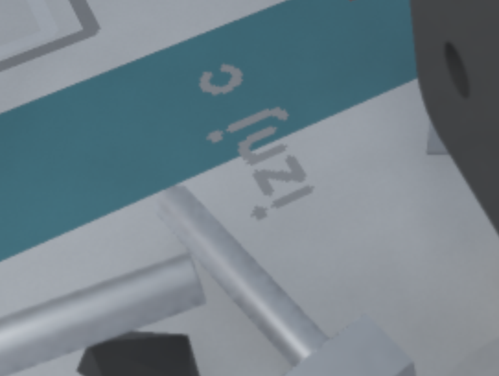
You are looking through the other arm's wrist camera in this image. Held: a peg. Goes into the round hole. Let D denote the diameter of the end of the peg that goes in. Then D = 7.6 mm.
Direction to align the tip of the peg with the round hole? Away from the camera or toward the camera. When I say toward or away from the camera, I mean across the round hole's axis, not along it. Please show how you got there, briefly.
Tip at (197, 277), round hole at (456, 70)
Gap along the axis ≈ 39.8 mm
Pushed straight in, it lands at (460, 176)
Its miss has a component of 33.0 px away from the camera
Scale that way ≈ 1.82 px/mm
Offset = 33.0 / 1.82 = 18.1 mm
So: toward

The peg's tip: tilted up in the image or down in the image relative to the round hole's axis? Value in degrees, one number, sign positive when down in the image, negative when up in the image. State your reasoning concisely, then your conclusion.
Tip at (197, 277)
20 mm back along its center line: (50, 329)
If it were straight, that would be at (51, 333)
The difference has a component of 3.6 px up in the image
At about 7.54 px/mm, that's 3.6 / 7.54 = 0.5 mm
Its rear end leans asin(0.5 / 20) = 1° that way, so its tip points down in the image
So: 1

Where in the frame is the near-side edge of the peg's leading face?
(196, 279)

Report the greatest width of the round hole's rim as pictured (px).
61 px

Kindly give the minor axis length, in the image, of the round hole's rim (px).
16 px

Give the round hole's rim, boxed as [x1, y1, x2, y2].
[444, 41, 469, 98]
